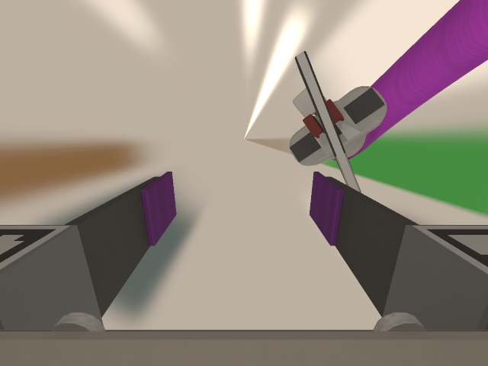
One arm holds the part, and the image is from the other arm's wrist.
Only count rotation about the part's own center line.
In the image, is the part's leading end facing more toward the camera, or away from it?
Toward
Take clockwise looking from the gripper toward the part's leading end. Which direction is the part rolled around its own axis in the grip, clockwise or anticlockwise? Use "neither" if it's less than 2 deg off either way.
Anticlockwise
